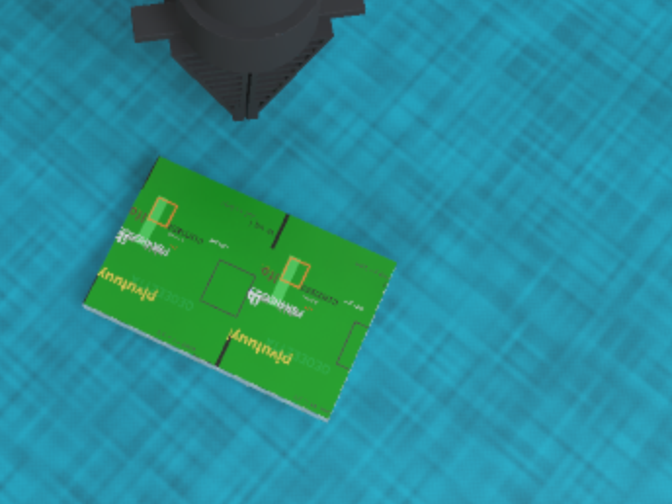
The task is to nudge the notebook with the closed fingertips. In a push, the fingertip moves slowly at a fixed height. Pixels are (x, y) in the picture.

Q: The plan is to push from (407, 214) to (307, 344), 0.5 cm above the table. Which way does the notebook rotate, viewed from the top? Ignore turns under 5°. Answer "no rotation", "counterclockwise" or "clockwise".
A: clockwise
